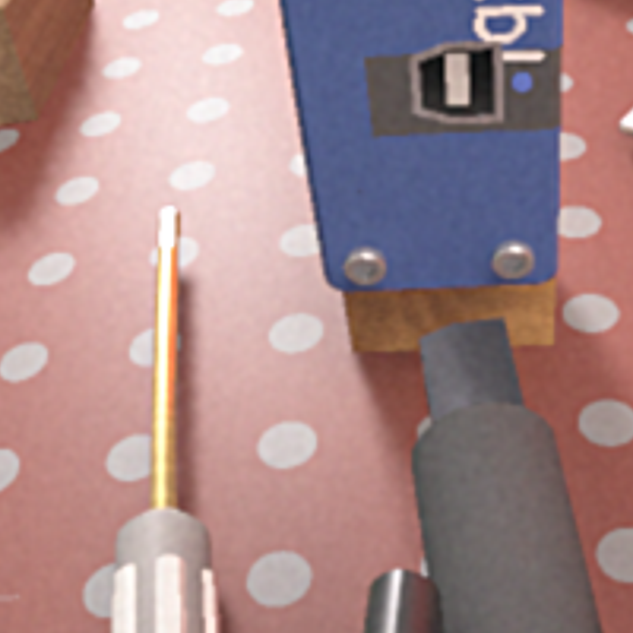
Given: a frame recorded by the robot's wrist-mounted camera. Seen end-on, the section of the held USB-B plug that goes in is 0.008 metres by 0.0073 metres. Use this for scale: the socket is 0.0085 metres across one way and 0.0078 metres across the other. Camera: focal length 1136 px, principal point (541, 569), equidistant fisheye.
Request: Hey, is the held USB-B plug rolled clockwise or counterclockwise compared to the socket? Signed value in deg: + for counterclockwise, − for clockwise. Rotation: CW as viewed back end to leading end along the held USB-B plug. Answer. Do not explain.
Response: 0
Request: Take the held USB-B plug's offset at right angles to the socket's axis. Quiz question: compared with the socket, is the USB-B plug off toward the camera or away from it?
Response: Away from it
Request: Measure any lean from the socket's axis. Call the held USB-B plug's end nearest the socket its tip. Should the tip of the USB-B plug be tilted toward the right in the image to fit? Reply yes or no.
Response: yes
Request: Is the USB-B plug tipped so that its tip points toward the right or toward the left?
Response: Its tip points toward the left.
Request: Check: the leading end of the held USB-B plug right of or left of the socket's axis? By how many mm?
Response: 0.8 mm right
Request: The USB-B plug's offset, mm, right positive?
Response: 0.8 mm
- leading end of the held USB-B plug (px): (463, 353)
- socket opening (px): (457, 83)
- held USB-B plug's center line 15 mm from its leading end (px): (488, 486)
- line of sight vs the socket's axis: 31°
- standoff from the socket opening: 33.9 mm
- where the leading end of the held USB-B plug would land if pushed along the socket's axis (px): (464, 134)
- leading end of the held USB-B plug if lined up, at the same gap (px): (453, 297)
